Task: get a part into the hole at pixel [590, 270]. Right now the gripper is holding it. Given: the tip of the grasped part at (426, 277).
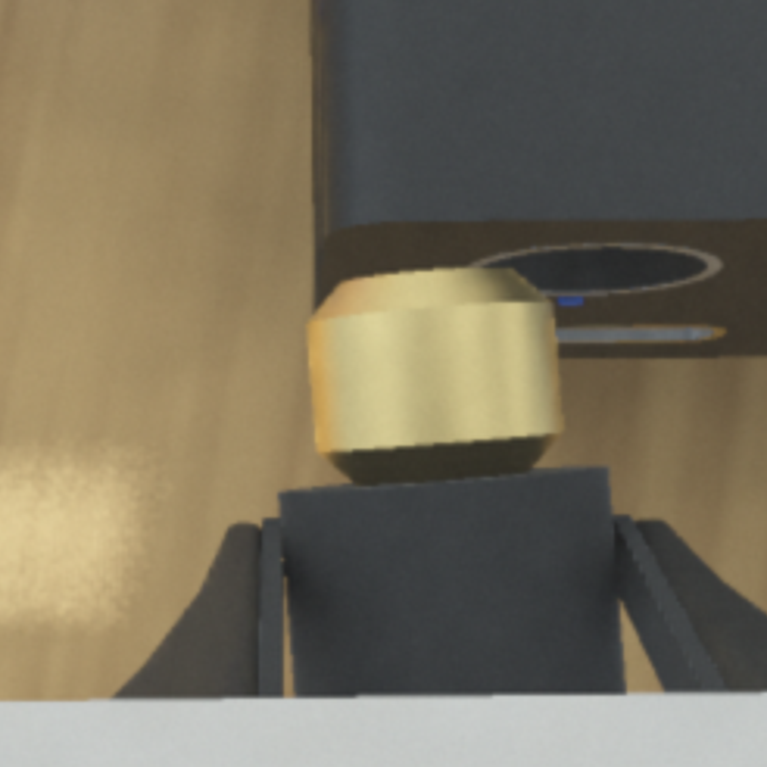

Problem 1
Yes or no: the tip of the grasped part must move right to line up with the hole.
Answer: Yes

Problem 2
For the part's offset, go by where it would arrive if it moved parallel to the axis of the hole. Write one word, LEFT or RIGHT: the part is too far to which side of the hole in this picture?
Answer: LEFT

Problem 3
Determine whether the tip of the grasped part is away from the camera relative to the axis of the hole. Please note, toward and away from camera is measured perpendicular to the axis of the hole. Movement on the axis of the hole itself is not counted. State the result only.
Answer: No

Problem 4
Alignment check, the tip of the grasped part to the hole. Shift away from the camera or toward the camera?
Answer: Away

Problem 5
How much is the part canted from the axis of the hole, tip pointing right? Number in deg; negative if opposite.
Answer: -3.3

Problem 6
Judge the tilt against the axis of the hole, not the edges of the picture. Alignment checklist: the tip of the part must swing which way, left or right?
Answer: right

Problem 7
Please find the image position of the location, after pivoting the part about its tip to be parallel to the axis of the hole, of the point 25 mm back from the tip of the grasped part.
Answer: (432, 639)

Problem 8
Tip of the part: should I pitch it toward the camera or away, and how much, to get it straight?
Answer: Away, 7.3°

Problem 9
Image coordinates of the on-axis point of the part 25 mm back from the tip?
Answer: (455, 637)

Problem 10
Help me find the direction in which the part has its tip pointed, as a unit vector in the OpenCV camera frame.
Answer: [-0.08, -1.00, -0.01]

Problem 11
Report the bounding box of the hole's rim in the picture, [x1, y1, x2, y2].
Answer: [475, 246, 707, 291]

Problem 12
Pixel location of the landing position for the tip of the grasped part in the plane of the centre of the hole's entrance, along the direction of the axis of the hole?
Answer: (425, 223)

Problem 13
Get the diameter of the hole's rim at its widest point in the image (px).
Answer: 232 px

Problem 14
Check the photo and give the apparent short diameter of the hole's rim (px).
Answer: 45 px

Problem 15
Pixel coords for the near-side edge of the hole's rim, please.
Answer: (594, 246)
